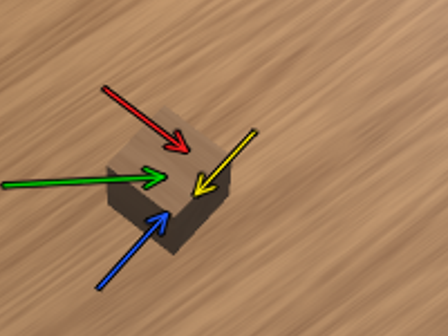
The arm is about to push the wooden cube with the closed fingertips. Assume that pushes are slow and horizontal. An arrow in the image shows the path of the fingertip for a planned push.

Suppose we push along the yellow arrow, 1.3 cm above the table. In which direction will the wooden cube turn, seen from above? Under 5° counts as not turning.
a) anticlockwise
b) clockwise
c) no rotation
b
